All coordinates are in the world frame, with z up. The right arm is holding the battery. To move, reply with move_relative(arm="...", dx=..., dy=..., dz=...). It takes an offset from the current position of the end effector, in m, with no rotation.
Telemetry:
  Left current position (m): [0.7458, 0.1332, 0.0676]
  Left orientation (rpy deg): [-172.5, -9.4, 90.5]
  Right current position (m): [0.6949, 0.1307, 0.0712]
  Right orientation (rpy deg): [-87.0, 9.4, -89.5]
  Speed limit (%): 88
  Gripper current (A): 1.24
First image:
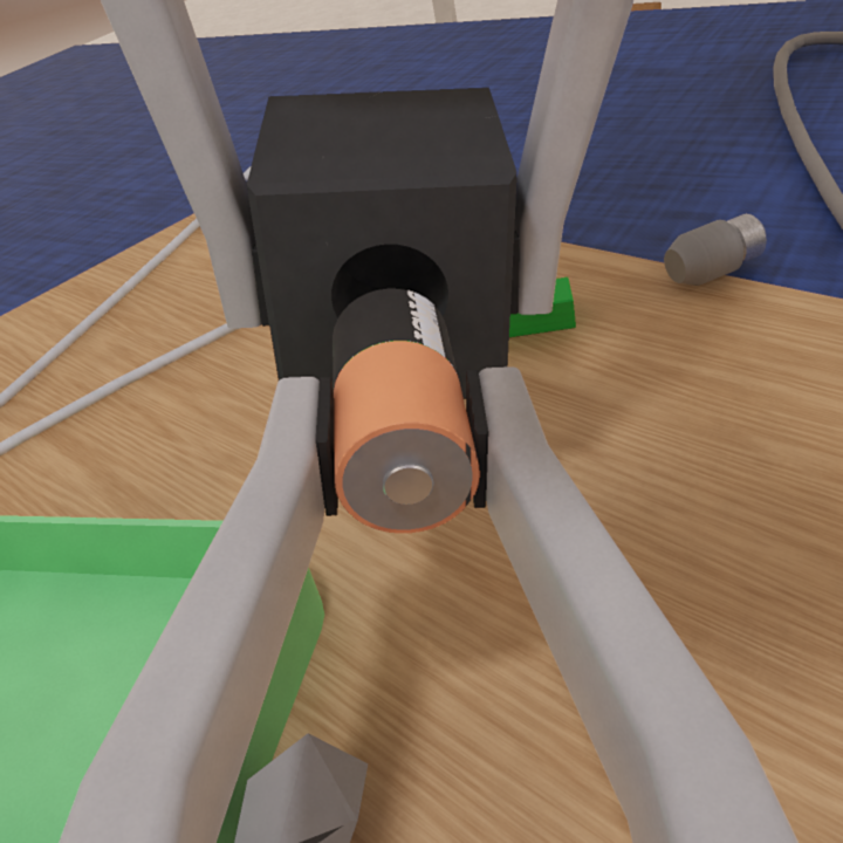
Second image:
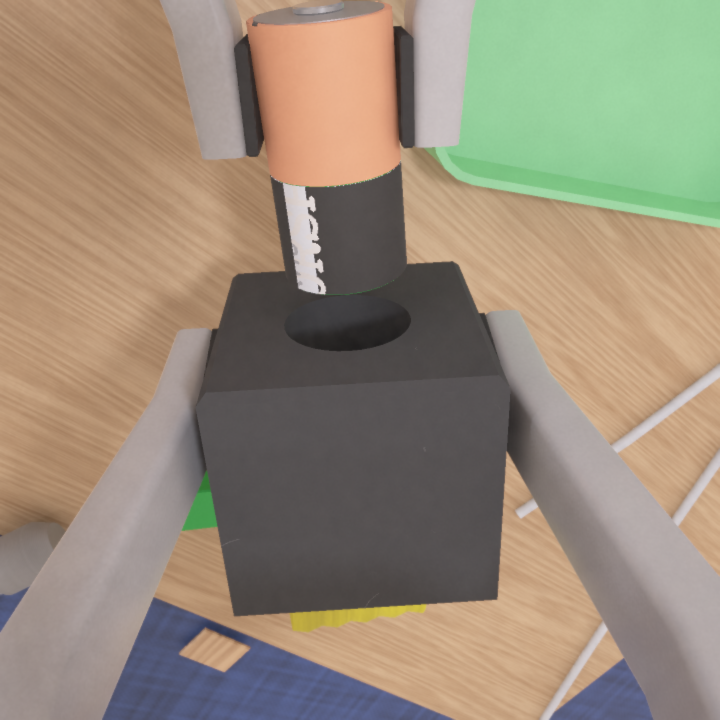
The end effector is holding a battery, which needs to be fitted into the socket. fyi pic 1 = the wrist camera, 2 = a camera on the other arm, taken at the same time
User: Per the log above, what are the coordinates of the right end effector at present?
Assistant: [0.6949, 0.1307, 0.0712]
